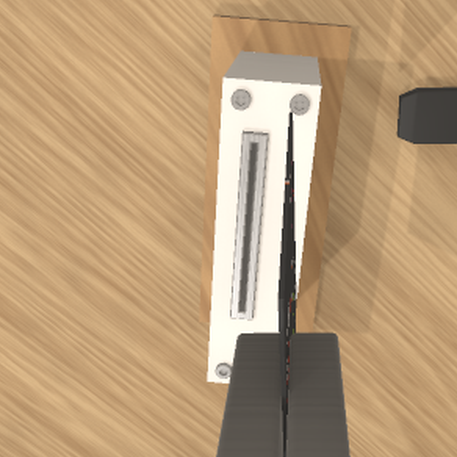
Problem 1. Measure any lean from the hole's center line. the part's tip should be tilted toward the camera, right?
no
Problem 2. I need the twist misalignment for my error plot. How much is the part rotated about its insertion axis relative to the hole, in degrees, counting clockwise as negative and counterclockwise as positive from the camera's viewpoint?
7°
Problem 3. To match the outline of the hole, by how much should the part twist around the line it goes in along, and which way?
Clockwise, 7°.
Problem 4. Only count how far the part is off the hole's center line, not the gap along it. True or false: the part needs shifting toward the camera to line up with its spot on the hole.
False
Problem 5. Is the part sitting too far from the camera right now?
No
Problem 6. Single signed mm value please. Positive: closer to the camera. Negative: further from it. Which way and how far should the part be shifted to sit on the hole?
-15.4
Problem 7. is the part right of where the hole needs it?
yes
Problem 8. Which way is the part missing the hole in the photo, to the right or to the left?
It's missing it to the right.
